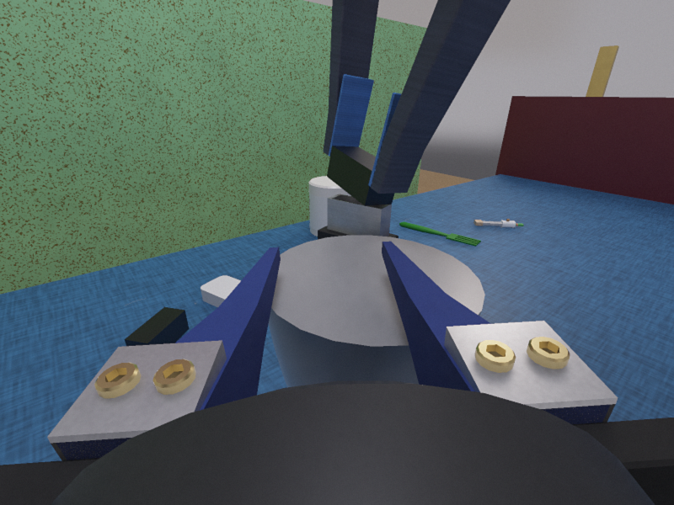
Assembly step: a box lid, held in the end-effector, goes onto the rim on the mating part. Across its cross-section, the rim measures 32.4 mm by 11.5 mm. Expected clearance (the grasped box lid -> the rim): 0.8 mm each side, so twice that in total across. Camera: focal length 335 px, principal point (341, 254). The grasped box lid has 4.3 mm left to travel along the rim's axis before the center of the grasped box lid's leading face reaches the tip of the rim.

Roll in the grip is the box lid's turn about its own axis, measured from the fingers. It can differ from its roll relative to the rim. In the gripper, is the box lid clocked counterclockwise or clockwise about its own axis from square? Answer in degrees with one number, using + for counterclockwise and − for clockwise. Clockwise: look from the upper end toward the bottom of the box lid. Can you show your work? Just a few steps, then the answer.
Across its bottom, its midline runs from (344, 190) to (370, 189)
Square in the fingers, that would run from (343, 190) to (370, 189)
So it's rolled about 1° counterclockwise
=> 1
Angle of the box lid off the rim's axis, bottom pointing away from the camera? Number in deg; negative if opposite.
6
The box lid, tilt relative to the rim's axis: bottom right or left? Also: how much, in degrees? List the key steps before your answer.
Bottom at (357, 190)
10 mm back along its center line: (361, 172)
If it were straight, that would be at (358, 171)
The difference has a component of 3.4 px right
At about 1.93 px/mm, that's 3.4 / 1.93 = 1.8 mm
Its upper end leans asin(1.8 / 10) = 10° that way, so its bottom points left
=> left, 10°
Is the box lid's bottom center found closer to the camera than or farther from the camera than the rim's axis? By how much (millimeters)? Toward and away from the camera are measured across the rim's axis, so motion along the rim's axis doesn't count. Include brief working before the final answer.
Bottom at (357, 190), rim at (358, 200)
Gap along the axis ≈ 4.3 mm
Pushed straight on, it lands at (357, 197)
Its miss has a component of 2.9 px farther from the camera
Scale that way ≈ 0.52 px/mm
Offset = 2.9 / 0.52 = 5.6 mm
=> farther, 5.6 mm
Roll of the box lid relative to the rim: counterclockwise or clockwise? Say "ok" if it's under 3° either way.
clockwise
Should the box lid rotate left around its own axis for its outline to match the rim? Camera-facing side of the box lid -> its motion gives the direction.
no
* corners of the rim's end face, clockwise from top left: (327, 198), (339, 193), (391, 203), (381, 209)
